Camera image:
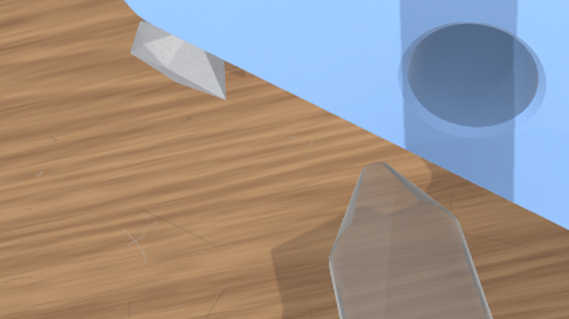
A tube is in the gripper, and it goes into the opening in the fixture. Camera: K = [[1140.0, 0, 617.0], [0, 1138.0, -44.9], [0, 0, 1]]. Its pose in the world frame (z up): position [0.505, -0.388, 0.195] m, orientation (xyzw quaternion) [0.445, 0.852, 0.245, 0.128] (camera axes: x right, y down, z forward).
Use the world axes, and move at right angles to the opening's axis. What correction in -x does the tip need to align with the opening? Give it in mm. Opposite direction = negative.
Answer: 19.2
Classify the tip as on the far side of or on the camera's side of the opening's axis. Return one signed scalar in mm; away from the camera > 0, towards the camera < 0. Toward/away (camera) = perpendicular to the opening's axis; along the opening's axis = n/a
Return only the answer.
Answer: 16.4
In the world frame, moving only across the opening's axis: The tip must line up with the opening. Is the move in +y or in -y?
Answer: +y
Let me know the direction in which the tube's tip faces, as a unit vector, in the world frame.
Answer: [0.20, -0.29, -0.94]
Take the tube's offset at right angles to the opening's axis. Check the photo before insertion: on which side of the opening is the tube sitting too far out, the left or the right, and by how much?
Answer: The left, 10.9 mm
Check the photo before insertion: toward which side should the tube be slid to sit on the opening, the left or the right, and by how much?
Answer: The right, 10.9 mm
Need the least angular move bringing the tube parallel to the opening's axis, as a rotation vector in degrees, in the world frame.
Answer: [17, 12, 0]
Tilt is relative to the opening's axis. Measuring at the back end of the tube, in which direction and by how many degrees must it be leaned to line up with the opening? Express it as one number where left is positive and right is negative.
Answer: +19.7°
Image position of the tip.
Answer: (375, 173)
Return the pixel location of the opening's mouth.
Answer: (472, 82)
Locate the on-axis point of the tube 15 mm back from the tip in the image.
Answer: (395, 244)
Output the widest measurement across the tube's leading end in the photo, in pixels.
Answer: 32
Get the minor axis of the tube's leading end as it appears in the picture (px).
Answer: 23
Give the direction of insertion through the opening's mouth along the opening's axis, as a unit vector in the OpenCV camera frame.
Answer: [0.00, -0.53, 0.85]
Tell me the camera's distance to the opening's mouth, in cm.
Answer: 16.9 cm
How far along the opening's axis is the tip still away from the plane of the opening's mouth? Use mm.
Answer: 5.2 mm
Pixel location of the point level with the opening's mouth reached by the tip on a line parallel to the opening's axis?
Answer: (381, 150)
